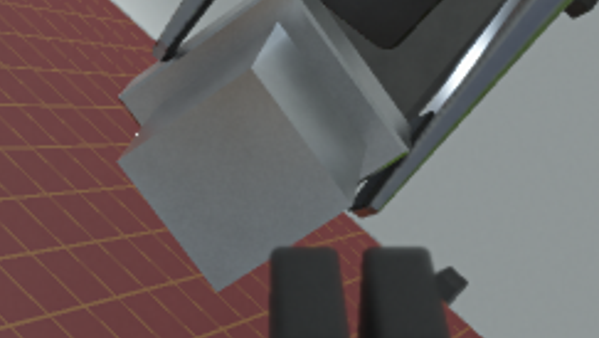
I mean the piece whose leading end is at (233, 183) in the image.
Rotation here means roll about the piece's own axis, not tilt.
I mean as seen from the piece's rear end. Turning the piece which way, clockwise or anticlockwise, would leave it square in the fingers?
clockwise
